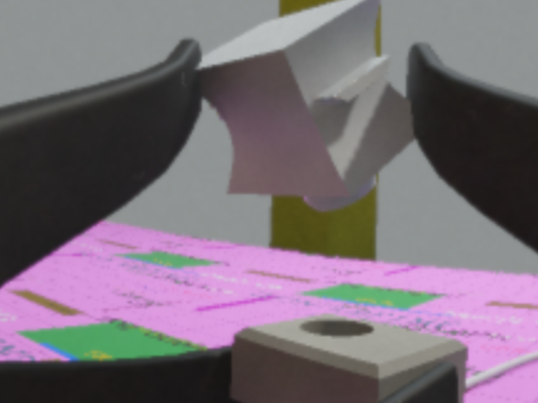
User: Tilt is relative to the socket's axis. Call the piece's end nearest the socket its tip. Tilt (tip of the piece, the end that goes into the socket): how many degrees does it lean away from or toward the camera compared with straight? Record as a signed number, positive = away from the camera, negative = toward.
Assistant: 22°
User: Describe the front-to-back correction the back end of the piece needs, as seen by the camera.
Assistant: Leaning away from the camera
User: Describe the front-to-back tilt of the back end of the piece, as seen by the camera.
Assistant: Leaning toward the camera
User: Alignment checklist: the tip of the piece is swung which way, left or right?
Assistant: right
